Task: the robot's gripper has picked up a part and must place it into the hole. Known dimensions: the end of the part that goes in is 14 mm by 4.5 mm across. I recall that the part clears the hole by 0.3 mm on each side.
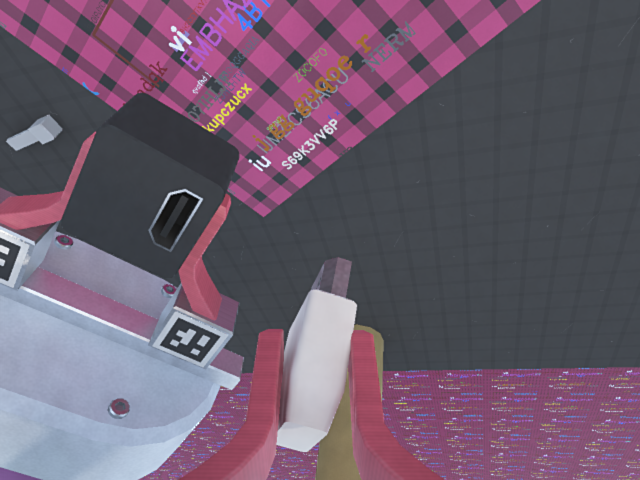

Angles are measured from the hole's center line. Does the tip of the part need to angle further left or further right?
Further left
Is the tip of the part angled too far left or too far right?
Too far right
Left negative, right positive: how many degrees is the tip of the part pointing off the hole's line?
5°
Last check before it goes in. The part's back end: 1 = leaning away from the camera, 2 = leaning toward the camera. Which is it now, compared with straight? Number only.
1
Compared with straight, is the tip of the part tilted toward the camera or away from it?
The tip is tilted 17° toward the camera.
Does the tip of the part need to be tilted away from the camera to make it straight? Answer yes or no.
yes
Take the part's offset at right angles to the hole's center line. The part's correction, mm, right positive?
-32.2 mm
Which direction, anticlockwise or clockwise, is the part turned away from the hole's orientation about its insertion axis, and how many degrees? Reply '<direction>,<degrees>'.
anticlockwise,17
